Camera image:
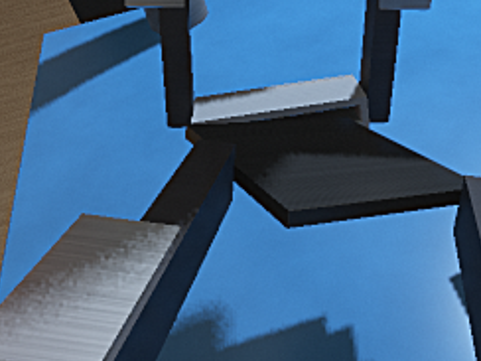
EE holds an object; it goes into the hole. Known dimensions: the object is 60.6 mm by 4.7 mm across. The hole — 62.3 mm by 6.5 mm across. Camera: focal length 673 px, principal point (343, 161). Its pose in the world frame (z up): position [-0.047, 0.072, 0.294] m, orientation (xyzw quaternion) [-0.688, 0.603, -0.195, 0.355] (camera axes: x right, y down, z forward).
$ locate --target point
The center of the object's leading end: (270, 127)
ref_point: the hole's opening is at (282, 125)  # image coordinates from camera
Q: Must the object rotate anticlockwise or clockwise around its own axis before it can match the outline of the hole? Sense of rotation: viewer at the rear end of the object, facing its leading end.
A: Anticlockwise
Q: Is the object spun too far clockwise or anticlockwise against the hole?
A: clockwise
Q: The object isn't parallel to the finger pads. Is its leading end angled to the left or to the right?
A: Left
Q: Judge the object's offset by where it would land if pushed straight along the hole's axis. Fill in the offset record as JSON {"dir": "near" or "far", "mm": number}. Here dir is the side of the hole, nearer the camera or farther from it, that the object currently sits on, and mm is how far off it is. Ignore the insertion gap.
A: {"dir": "near", "mm": 11}
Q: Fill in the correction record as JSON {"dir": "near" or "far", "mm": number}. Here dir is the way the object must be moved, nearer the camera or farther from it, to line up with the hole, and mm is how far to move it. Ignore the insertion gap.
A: {"dir": "far", "mm": 11}
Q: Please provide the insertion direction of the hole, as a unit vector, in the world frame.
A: [0.86, 0.39, -0.32]
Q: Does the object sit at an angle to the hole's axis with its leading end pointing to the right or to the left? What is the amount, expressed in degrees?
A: 21° left
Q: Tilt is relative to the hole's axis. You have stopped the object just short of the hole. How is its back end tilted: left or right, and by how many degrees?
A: Right, 21°
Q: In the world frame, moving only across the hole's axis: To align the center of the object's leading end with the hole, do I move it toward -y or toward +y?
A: -y
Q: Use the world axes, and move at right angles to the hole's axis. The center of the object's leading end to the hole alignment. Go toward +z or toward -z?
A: -z
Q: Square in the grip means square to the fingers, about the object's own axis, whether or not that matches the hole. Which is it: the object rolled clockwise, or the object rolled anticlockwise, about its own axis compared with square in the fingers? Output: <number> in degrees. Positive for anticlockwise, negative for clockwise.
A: +2
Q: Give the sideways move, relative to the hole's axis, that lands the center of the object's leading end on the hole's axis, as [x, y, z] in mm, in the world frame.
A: [-1.7, -4.7, -10.3]
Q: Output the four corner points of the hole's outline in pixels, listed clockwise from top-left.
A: (201, 129), (359, 106), (360, 121), (204, 145)
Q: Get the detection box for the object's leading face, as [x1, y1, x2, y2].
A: [185, 116, 345, 138]
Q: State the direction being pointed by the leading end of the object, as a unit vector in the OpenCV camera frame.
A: [-0.50, -0.31, 0.81]
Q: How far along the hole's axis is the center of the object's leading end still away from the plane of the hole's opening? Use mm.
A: 29 mm
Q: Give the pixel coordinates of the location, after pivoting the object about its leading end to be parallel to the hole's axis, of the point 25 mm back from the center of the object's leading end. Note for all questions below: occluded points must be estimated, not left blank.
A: (275, 153)
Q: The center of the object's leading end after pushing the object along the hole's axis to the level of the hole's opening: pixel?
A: (266, 102)
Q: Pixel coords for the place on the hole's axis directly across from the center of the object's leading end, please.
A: (288, 152)
